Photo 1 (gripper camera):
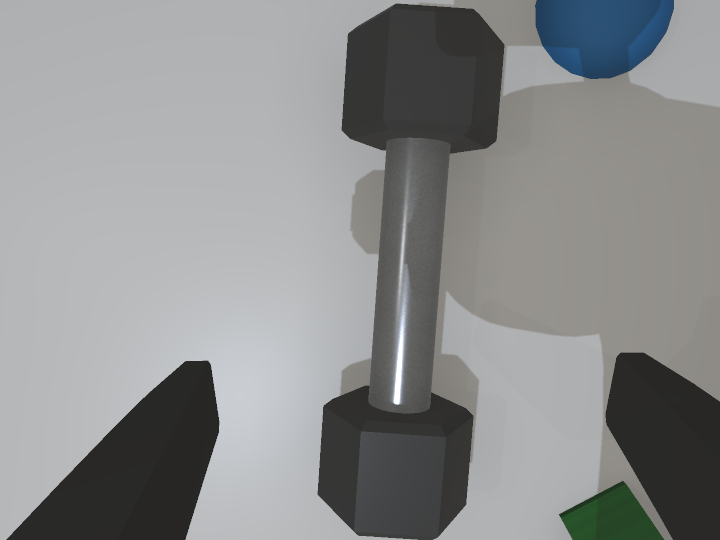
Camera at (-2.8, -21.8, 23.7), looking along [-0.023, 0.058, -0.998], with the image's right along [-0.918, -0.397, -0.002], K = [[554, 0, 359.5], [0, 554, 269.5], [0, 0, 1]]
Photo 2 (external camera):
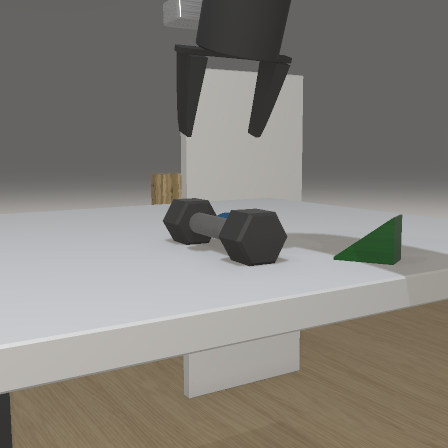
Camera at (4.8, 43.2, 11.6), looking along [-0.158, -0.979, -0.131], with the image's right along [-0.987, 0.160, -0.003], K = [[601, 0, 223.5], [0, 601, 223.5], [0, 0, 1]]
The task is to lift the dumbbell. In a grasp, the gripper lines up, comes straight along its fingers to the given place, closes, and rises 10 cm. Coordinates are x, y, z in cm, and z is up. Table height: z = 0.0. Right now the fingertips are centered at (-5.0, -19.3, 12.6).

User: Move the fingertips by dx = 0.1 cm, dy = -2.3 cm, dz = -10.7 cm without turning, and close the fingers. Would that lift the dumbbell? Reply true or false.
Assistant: true

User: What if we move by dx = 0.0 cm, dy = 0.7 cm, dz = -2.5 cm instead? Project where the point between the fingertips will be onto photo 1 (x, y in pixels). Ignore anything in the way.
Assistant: (392, 386)

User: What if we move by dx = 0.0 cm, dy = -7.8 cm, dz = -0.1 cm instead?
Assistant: (569, 35)

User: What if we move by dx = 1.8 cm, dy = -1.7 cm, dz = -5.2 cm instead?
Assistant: (363, 264)

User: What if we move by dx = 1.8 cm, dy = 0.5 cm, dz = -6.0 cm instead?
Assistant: (336, 329)
